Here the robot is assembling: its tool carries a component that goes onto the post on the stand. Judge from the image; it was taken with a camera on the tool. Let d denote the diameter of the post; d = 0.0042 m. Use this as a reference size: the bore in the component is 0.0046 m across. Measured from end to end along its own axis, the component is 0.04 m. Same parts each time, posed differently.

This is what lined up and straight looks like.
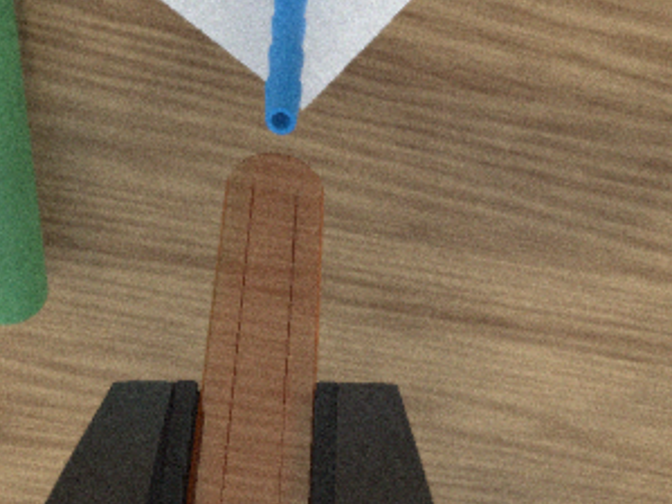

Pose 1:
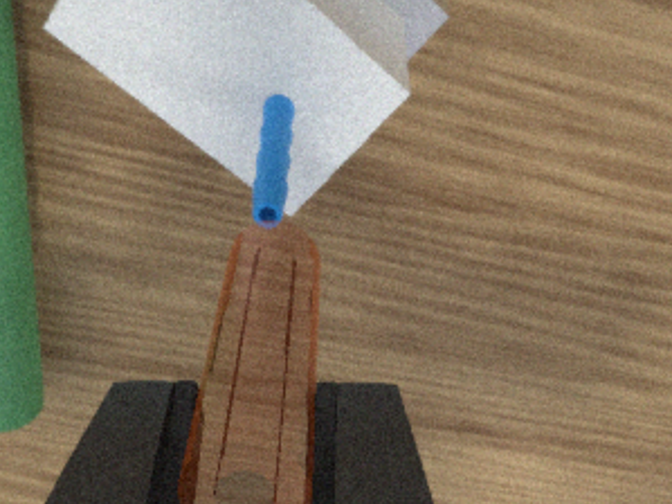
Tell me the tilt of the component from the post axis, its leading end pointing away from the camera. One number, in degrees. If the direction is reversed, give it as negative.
10.3

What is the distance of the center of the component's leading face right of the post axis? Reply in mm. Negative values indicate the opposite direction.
1.3
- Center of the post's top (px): (267, 215)

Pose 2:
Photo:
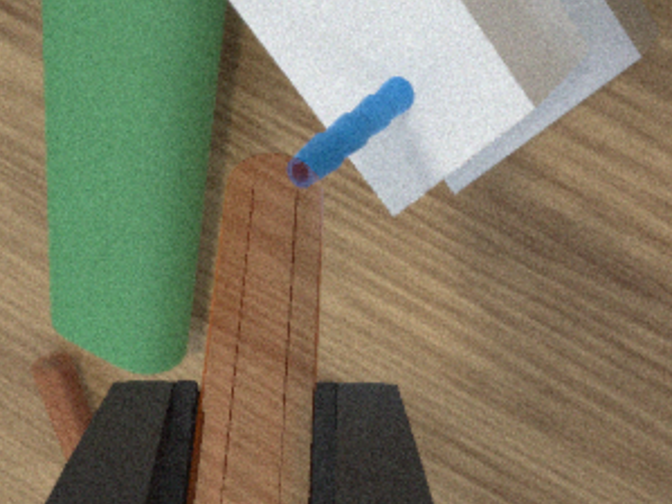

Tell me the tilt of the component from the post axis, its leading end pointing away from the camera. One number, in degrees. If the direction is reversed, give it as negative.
9.8

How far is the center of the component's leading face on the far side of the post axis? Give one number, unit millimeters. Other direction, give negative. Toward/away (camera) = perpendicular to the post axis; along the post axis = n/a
-0.1

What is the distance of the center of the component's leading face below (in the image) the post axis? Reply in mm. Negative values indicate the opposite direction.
0.0
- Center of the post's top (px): (300, 172)

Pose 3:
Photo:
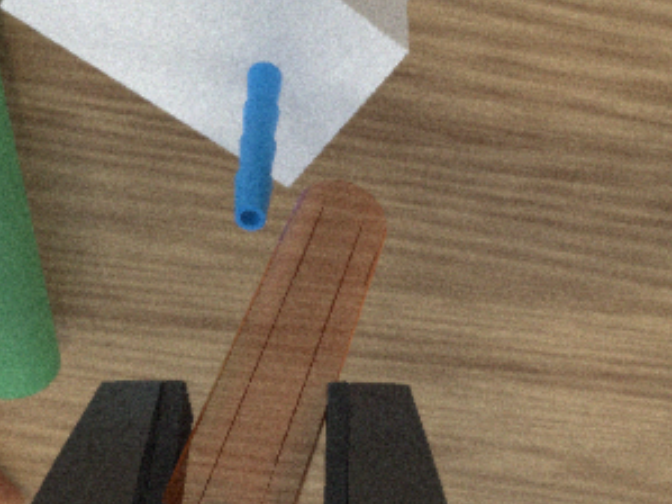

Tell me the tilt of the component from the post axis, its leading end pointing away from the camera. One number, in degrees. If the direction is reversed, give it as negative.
5.0

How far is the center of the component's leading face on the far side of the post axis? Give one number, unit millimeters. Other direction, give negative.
-1.6

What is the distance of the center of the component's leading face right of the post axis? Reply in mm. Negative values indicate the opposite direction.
9.3
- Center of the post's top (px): (250, 218)

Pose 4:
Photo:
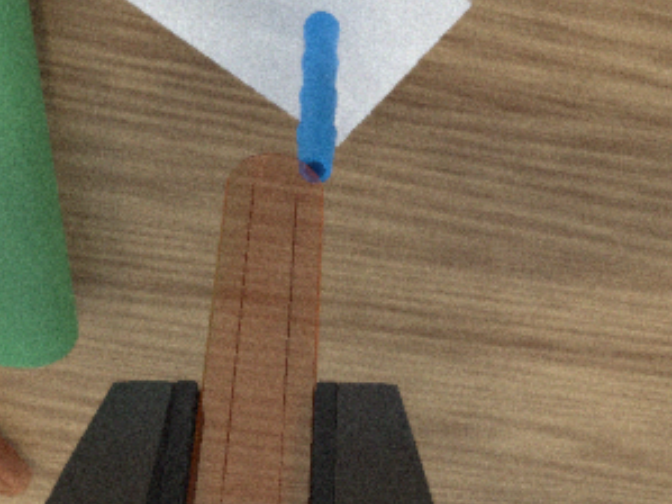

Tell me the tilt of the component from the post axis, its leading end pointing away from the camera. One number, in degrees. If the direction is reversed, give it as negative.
0.0

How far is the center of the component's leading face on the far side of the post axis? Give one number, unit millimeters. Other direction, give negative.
1.6

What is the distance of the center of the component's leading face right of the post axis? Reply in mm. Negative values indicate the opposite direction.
-3.8
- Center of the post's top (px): (315, 170)

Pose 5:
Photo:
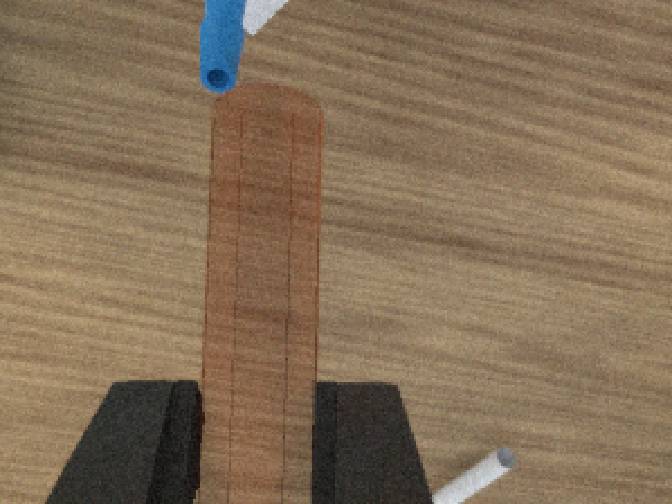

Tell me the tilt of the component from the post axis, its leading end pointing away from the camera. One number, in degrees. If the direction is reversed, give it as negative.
-16.4

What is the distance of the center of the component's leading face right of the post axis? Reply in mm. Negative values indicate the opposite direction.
4.7
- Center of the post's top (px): (217, 78)
